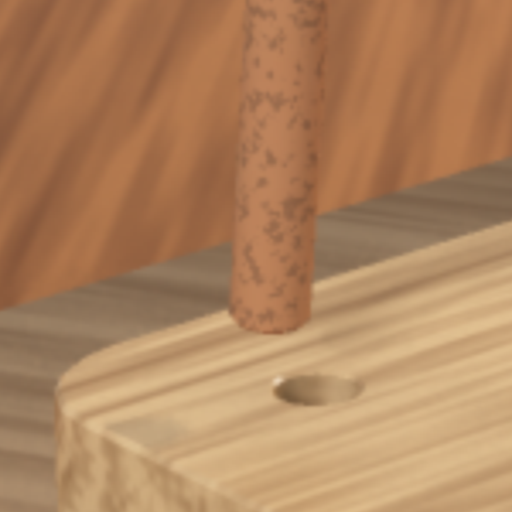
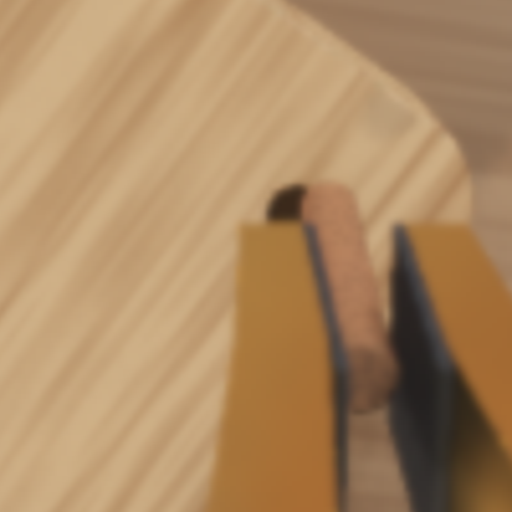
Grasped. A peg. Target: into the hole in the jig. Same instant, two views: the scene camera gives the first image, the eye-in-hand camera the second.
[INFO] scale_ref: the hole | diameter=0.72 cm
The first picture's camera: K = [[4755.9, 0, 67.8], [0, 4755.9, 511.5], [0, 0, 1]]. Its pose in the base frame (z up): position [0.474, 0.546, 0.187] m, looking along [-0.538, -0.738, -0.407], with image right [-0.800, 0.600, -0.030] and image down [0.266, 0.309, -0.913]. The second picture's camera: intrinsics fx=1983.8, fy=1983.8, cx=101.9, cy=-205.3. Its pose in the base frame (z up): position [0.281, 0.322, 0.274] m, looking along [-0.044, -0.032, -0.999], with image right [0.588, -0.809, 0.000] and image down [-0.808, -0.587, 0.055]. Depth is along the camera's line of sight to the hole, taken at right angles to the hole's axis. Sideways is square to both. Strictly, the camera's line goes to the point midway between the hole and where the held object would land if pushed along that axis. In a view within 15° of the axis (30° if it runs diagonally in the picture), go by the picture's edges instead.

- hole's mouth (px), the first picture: [317, 387]
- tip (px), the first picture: [269, 320]
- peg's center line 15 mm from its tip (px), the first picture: [279, 150]
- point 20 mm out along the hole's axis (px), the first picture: [314, 159]
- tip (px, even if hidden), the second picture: [329, 207]
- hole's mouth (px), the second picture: [296, 214]
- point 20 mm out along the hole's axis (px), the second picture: [313, 262]
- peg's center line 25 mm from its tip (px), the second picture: [339, 263]
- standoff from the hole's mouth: 6.7 mm
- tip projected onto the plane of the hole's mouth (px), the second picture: [323, 192]
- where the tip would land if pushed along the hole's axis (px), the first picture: [270, 396]

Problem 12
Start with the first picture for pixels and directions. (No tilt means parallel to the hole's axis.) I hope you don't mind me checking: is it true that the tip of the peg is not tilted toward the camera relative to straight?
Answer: Yes

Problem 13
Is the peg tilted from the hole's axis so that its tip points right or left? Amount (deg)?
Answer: 4° left

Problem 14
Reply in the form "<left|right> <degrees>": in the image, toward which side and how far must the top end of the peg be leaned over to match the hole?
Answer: left 4

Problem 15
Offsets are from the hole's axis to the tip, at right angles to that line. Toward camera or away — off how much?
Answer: 1.7 mm toward the camera.

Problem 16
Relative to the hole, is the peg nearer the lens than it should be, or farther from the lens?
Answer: Nearer

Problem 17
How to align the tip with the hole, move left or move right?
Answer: right

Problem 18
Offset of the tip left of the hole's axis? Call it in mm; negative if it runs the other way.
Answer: 3.8

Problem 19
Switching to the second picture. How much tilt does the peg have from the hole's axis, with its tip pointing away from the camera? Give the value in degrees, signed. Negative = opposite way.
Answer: 3
